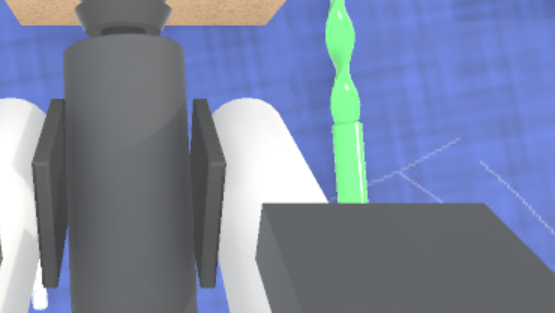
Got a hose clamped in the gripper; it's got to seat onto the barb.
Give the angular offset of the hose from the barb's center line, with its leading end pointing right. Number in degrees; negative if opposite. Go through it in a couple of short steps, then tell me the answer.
Leading end at [123, 53]
30 mm back along its center line: [130, 221]
If it were straight, that would be at [123, 221]
The difference has a component of 7.4 px right
At about 5.74 px/mm, that's 7.4 / 5.74 = 1.3 mm
Its rear end leans asin(1.3 / 30) = 2° that way, so its leading end points left
Answer: -2
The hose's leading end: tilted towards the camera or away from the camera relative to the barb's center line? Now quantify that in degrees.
Away, 4 deg
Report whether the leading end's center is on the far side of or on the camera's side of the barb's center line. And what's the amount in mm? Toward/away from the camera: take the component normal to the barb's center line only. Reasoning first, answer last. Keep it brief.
Leading end at [123, 53], barb at [123, 32]
Gap along the axis ≈ 3.0 mm
Pushed straight on, it lands at [123, 36]
Its miss has a component of 4.0 px away from the camera
Scale that way ≈ 1.49 px/mm
Offset = 4.0 / 1.49 = 2.7 mm
Answer: Far side, 2.7 mm
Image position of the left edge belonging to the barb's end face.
[85, 32]
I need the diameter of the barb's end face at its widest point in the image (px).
76 px
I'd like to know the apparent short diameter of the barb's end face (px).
20 px
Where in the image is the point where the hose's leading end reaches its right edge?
[183, 50]
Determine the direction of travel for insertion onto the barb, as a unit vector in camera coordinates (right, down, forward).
[0.00, -1.00, 0.04]
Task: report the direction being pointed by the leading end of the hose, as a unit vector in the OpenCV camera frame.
[-0.04, -0.99, 0.12]
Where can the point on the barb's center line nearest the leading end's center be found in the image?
[123, 49]
